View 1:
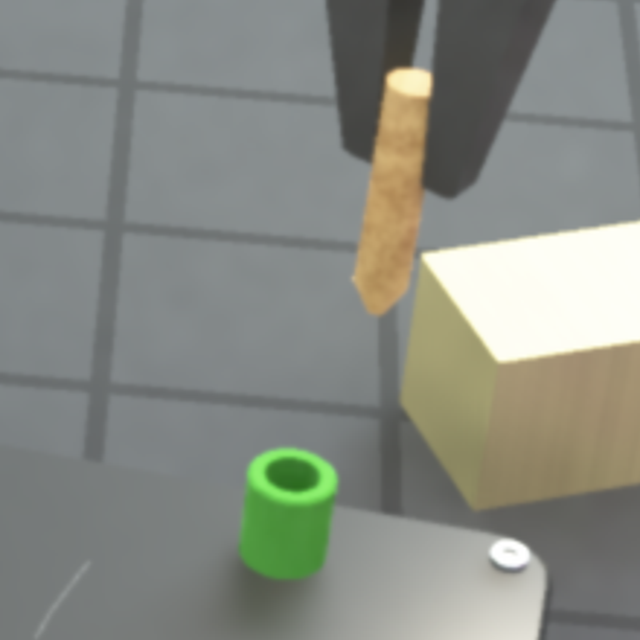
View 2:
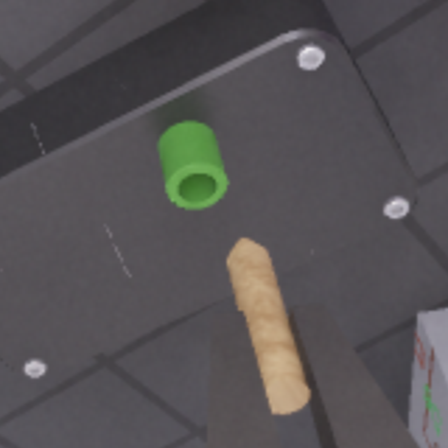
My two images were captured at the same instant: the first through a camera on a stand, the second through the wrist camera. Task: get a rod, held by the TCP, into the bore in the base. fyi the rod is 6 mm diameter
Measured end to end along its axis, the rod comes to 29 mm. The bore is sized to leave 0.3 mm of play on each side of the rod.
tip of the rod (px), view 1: (376, 310)
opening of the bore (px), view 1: (292, 474)
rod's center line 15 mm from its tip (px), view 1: (396, 193)
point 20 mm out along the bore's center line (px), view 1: (310, 333)
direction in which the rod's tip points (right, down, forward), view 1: [-0.07, 0.85, 0.52]
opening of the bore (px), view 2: (197, 188)
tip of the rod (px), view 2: (243, 243)
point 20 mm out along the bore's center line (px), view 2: (218, 276)
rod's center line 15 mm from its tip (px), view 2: (263, 316)
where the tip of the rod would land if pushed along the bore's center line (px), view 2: (218, 151)
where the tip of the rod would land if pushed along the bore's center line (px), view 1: (355, 458)
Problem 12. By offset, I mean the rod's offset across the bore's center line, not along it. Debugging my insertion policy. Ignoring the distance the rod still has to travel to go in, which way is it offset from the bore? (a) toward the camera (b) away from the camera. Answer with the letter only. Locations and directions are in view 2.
a
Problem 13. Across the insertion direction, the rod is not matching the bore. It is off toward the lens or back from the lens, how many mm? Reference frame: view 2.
Toward the lens, 7 mm.
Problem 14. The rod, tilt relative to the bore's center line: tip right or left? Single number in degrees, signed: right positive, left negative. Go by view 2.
0
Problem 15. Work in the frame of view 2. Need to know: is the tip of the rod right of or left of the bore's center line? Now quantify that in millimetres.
right, 5 mm
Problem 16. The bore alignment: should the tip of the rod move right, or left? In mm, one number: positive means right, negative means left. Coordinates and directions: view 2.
-5
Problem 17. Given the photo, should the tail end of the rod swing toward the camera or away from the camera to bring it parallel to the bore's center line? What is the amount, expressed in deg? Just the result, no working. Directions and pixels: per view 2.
away, 5°
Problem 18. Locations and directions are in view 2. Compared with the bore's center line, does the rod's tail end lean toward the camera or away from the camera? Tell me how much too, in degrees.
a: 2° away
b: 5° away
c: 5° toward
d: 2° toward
c
